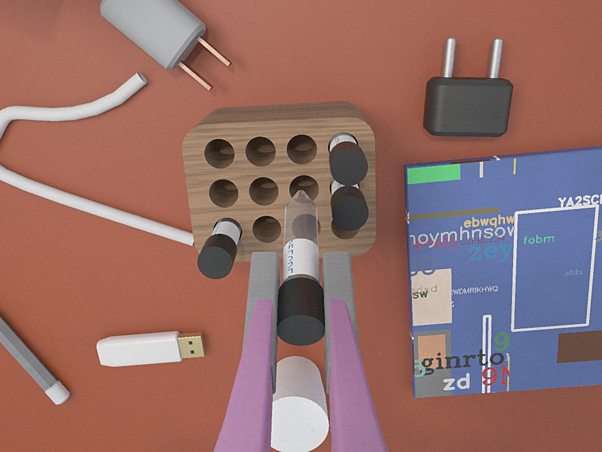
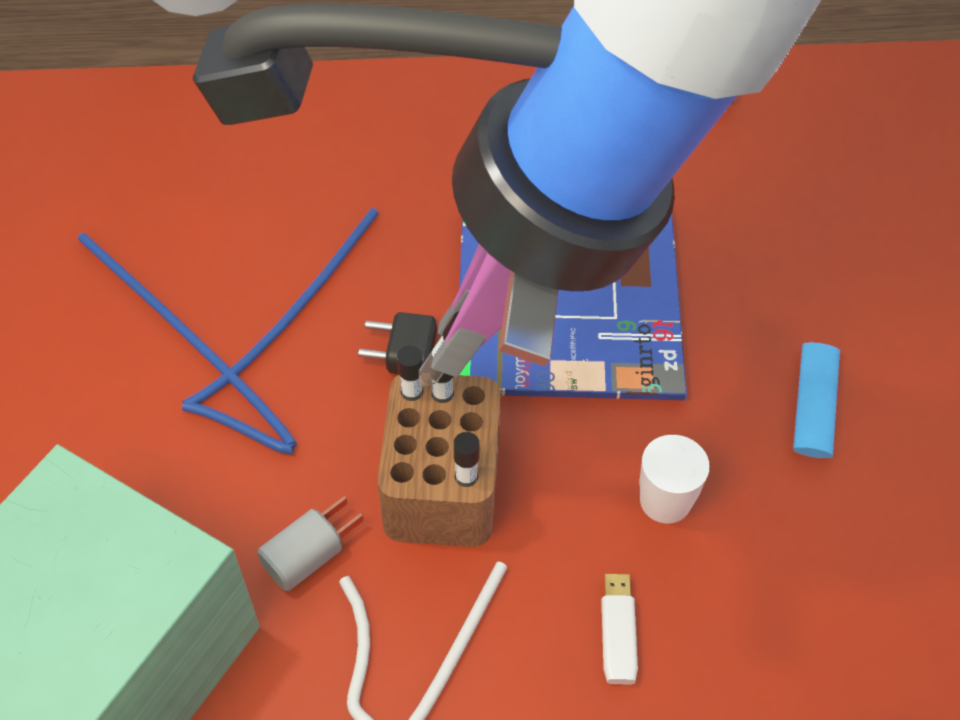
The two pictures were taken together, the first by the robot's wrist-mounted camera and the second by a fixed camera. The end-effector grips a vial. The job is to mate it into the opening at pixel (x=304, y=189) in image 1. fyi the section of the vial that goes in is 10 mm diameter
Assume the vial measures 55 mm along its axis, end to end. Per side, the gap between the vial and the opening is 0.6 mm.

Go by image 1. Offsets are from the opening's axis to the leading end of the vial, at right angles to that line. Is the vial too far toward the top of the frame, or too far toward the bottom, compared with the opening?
Too far toward the top
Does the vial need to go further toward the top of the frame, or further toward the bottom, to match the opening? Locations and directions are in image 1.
Further toward the bottom
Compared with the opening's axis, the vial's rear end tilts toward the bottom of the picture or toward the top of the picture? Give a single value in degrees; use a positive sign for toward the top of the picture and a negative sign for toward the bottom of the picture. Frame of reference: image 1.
-21
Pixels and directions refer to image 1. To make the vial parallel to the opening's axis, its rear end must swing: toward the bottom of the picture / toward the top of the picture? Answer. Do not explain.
up
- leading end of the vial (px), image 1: (300, 193)
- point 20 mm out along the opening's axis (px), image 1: (303, 205)
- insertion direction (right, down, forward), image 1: [0.01, -0.34, 0.94]
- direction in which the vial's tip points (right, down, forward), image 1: [0.00, -0.66, 0.75]
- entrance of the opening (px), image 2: (439, 419)
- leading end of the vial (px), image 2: (422, 384)
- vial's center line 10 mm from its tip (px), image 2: (429, 373)
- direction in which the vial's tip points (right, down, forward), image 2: [-0.37, 0.50, 0.78]
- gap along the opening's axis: 30.6 mm
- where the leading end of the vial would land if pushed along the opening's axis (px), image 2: (424, 419)
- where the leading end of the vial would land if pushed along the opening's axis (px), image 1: (302, 169)
